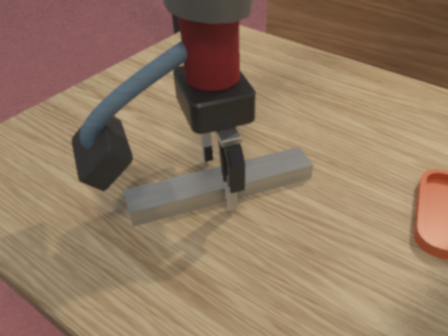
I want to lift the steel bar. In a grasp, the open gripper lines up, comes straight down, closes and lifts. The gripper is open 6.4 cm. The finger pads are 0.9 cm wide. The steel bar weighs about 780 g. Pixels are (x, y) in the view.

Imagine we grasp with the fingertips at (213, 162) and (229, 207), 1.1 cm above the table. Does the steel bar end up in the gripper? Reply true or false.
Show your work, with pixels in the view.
Way in: clear.
The fingers overlap it by 0.7 cm from their tips.
Width at the pads: 3.1 cm
Once gripped, the pads press on it about 5° from head-on.
Weight: about 780 g
Center of mass: (221, 184), 0.2 cm horizontally from the middle of where it's gripped
The pads can hold that.
Answer: true
